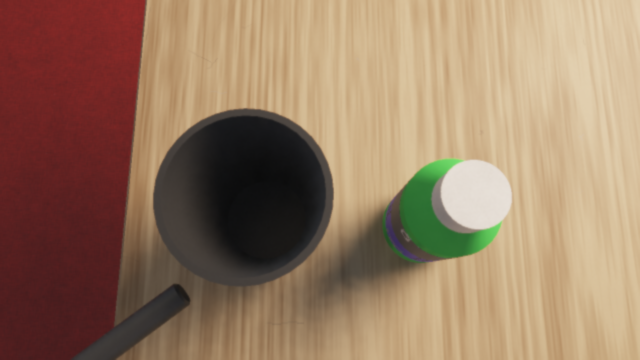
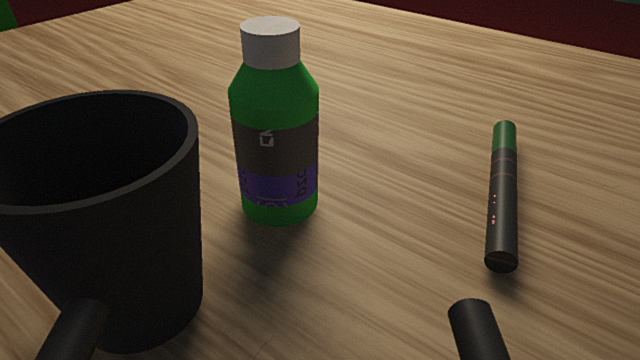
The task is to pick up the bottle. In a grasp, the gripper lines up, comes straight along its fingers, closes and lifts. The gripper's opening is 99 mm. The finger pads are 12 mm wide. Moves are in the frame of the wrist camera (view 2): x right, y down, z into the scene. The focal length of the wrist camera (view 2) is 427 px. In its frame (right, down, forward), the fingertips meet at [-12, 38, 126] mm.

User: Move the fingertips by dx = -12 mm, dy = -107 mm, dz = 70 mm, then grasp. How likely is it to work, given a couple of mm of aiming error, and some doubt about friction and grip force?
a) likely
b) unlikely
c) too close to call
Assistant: c

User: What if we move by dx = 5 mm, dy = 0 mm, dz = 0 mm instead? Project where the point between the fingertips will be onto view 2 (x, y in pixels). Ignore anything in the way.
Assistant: [298, 307]

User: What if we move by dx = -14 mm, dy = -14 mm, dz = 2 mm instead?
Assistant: [234, 259]
